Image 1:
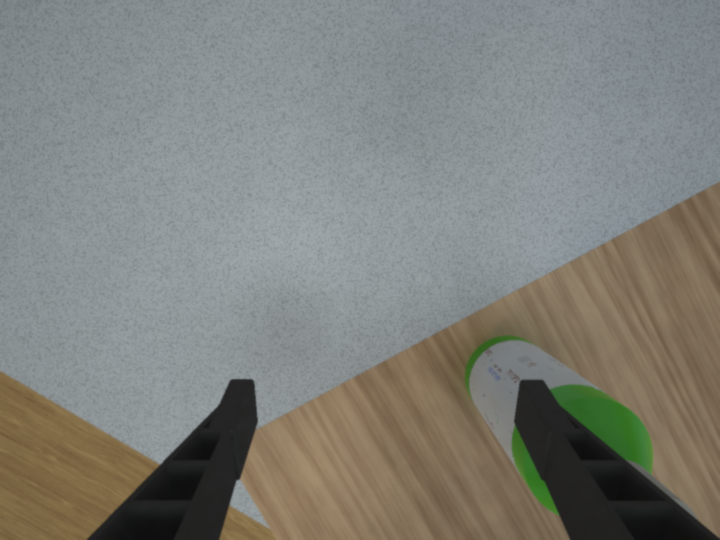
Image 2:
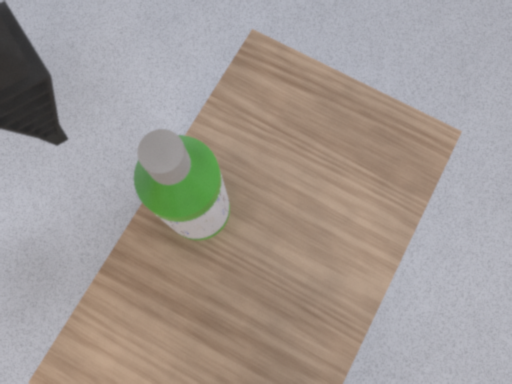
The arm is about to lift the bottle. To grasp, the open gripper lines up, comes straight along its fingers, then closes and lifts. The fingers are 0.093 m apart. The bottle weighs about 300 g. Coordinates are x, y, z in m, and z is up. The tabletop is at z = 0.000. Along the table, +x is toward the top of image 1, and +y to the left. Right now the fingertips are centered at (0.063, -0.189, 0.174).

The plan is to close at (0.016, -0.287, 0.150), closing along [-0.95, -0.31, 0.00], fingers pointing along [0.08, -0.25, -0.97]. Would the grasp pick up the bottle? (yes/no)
yes
